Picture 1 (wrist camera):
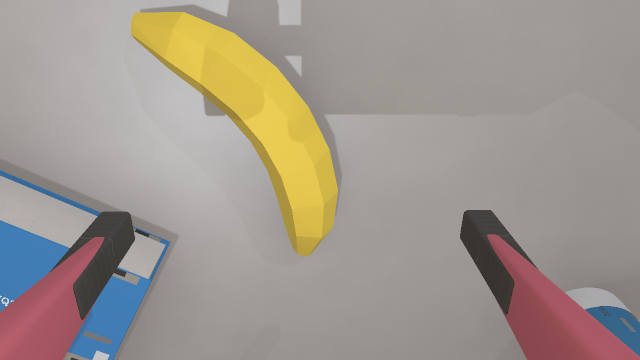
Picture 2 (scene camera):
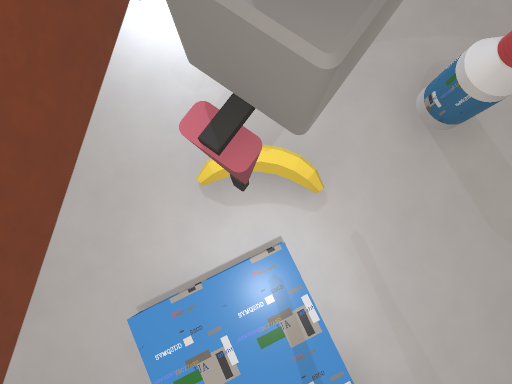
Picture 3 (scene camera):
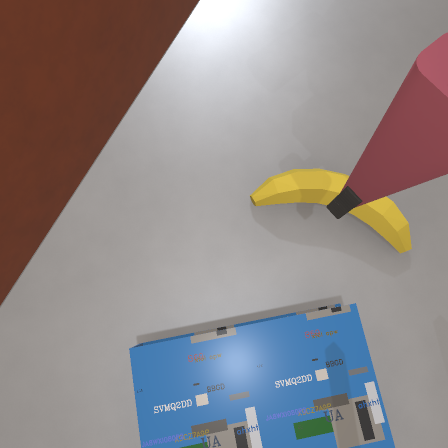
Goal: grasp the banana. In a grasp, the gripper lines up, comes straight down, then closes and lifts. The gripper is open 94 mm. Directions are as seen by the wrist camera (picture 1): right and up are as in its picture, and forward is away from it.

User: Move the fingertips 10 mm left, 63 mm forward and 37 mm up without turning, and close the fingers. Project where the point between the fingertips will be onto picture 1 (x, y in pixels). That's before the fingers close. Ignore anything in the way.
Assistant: (283, 124)

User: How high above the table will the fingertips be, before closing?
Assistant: 6 mm

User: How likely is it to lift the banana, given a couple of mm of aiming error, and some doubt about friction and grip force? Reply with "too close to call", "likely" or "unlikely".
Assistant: likely

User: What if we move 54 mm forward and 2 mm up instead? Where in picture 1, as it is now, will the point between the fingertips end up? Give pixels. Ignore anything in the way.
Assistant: (305, 208)

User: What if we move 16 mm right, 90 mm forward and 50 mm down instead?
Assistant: (340, 309)
